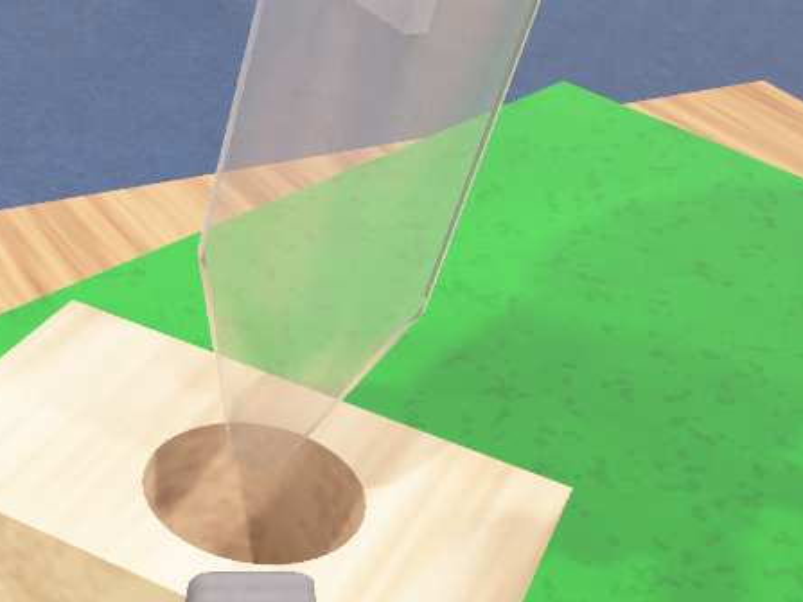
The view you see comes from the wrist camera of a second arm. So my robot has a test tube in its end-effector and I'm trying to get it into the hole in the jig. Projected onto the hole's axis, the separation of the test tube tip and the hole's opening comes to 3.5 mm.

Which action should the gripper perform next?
Swing the test tube's back end 5 degrees left and 8 degrees closer to the camera, pivoting on its tip. Shift the test tube 2.3 mm closer to the camera. Then slide it straight in.
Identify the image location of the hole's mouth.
[253, 489]
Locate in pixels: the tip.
[256, 456]
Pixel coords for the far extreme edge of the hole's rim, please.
[266, 425]
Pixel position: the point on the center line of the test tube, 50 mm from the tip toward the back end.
[381, 48]
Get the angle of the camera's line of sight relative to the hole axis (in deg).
52 degrees
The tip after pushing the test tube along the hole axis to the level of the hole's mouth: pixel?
[251, 478]
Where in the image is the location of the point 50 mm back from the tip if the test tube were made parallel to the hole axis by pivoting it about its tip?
[335, 60]
